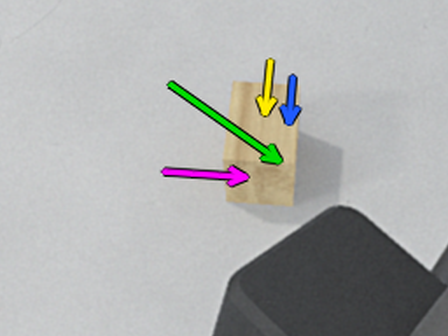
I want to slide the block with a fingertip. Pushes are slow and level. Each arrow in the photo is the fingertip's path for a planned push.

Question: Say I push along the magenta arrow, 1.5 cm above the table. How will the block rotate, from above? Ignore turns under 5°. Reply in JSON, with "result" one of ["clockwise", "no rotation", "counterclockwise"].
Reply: {"result": "counterclockwise"}
